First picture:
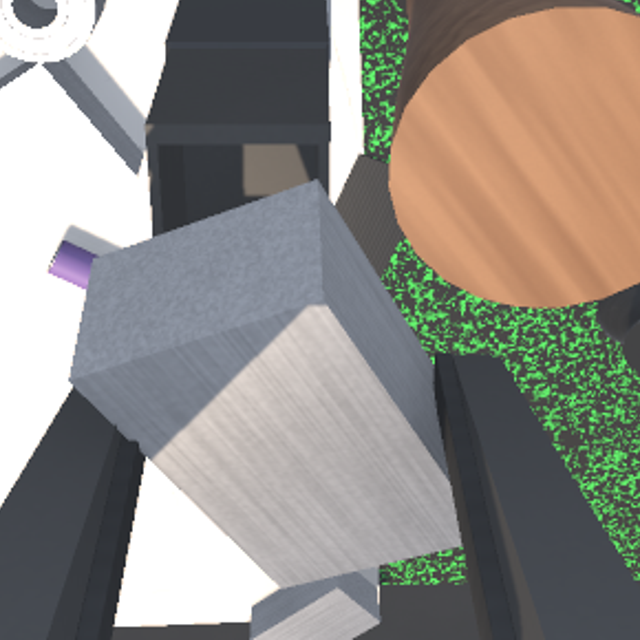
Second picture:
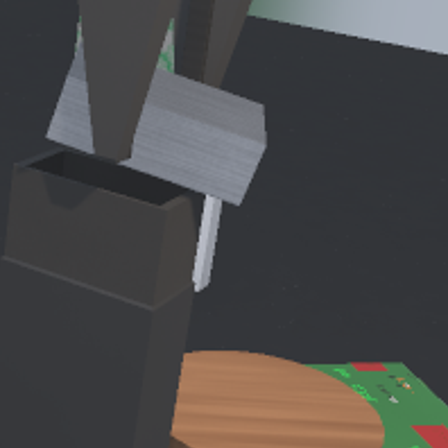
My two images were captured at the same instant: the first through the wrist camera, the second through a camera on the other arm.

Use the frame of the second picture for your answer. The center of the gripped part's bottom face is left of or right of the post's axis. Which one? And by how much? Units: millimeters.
Right, 7 mm

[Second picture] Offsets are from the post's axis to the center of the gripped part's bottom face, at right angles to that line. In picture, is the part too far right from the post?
Yes

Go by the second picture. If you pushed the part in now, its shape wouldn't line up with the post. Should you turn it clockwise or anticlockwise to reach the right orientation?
Turn it clockwise.

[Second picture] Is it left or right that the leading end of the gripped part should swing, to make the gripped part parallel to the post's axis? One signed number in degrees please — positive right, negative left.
12

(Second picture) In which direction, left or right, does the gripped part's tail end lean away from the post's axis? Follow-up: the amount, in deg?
Right, 12°

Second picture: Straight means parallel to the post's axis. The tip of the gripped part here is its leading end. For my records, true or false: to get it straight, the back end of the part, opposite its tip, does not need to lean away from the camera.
False

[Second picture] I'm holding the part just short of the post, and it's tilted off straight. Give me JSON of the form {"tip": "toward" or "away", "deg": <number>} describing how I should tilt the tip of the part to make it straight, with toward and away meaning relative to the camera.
{"tip": "toward", "deg": 5}

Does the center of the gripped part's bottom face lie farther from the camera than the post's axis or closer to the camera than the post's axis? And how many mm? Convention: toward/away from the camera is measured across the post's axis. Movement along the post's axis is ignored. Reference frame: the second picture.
Farther, 3 mm

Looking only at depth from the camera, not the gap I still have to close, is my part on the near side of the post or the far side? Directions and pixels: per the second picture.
It's on the far side.

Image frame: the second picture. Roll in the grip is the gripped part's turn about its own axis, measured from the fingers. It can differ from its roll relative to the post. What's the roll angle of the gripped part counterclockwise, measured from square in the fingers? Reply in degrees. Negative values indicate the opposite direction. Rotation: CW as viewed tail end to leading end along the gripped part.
25
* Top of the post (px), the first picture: (241, 276)
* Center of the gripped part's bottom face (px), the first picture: (296, 344)
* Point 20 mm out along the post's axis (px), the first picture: (230, 409)
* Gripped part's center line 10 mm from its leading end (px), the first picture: (298, 430)
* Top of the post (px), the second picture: (109, 176)
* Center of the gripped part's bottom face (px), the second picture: (145, 151)
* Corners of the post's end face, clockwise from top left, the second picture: (13, 164), (59, 146), (207, 188), (167, 210)
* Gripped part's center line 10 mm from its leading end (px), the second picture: (162, 107)
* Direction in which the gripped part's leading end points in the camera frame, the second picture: [-0.29, 0.85, 0.45]
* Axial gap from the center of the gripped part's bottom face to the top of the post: 5 mm
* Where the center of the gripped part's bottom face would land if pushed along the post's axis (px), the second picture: (142, 176)
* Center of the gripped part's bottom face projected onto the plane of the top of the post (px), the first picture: (296, 311)

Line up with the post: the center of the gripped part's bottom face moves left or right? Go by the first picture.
Left

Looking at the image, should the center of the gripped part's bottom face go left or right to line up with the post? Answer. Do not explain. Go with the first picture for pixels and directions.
Left
